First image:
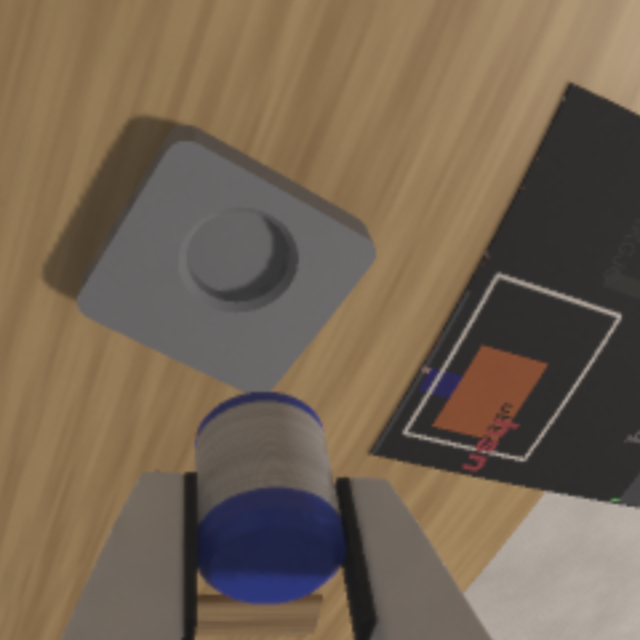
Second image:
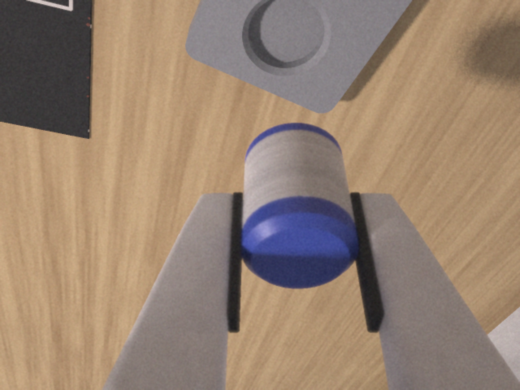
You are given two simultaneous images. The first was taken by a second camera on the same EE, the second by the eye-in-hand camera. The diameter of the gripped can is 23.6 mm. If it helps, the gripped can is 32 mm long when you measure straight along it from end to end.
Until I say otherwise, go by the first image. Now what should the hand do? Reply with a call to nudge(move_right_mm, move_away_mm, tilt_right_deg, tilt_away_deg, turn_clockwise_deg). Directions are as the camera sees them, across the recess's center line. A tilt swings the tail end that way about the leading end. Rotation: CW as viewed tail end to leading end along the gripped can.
nudge(-0.8, -0.6, 0, 0, 0)
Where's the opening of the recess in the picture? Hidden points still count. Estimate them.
(238, 262)
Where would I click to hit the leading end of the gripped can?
(258, 434)
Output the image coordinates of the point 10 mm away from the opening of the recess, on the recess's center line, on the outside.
(240, 282)
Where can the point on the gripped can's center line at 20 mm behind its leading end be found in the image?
(267, 513)
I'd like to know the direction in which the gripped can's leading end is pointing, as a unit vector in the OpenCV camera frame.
[0.02, -0.46, 0.89]
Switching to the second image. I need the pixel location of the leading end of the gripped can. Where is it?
(293, 156)
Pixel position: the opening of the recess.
(286, 36)
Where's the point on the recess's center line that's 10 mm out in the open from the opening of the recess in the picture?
(287, 51)
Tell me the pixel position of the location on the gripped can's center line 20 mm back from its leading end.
(297, 216)
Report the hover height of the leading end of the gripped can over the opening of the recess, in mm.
64.2
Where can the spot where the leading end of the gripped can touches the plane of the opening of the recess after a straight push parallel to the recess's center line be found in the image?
(284, 35)
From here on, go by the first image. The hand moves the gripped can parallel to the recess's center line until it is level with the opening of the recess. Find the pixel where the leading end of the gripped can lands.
(241, 263)
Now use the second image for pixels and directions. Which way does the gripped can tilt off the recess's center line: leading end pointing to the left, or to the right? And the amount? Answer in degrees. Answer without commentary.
0 deg
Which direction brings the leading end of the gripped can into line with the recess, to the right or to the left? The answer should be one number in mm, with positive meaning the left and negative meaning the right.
-0.8
